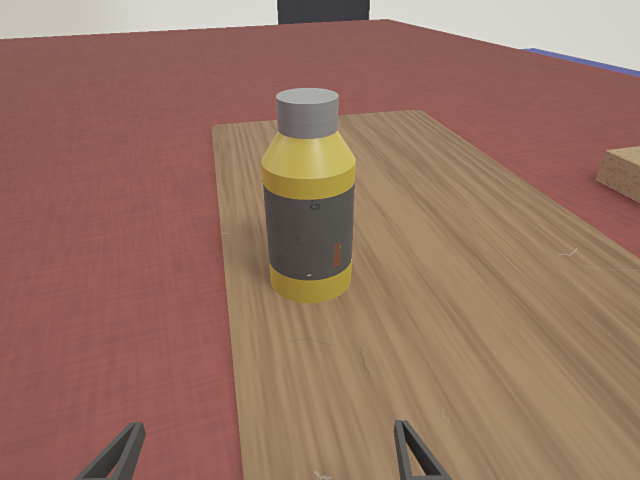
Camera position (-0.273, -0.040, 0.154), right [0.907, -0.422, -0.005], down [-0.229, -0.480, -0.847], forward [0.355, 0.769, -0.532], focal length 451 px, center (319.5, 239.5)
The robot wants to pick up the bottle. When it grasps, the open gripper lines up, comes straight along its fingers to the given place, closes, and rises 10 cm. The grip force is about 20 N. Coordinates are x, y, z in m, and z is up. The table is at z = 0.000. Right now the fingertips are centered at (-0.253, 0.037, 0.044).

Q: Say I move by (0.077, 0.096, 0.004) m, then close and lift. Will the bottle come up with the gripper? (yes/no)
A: no

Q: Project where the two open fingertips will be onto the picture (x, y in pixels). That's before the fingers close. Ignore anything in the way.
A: (281, 207) and (420, 206)

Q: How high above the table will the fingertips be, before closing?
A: 0.048 m
